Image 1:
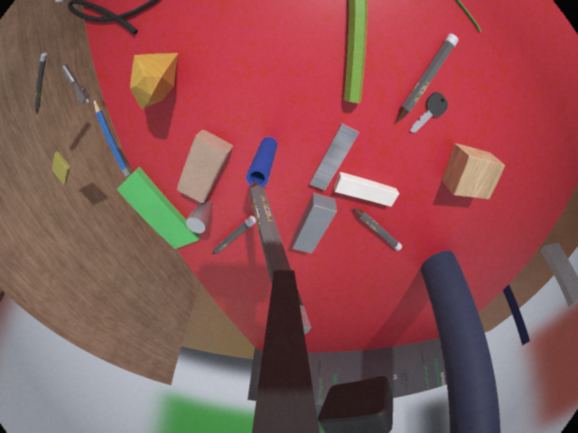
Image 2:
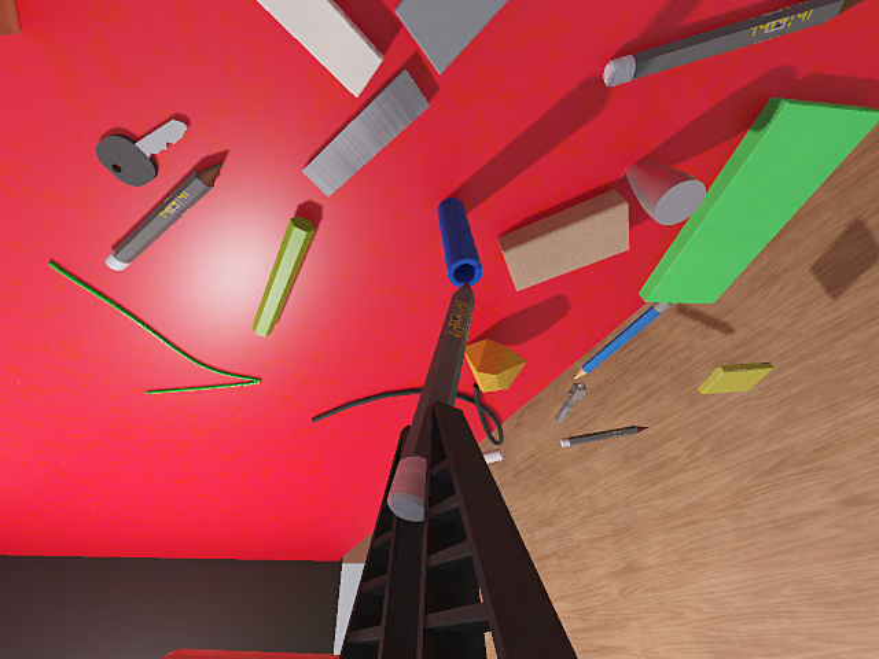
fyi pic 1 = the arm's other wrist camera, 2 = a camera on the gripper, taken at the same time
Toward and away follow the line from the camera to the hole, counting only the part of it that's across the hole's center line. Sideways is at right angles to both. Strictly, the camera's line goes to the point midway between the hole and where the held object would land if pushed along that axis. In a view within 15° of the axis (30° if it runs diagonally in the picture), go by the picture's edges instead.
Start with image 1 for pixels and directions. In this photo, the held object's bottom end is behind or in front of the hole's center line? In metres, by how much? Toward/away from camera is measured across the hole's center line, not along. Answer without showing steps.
in front, 0.0003 m
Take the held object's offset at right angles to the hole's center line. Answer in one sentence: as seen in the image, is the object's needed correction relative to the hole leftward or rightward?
Its needed correction is rightward.
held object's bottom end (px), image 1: (254, 180)
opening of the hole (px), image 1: (257, 178)
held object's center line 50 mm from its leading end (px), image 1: (268, 233)
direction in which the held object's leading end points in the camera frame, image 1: [-0.25, -0.66, 0.71]
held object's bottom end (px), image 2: (468, 282)
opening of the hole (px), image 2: (465, 273)
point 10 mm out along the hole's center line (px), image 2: (468, 287)
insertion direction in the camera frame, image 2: [-0.07, -0.71, 0.70]
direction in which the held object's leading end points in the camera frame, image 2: [0.21, -0.56, 0.80]
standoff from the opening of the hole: 0.0045 m
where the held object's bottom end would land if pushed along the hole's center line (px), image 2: (466, 276)
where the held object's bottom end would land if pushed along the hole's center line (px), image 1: (255, 177)
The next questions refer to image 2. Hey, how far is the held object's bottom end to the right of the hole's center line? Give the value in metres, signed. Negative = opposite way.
+0.0003
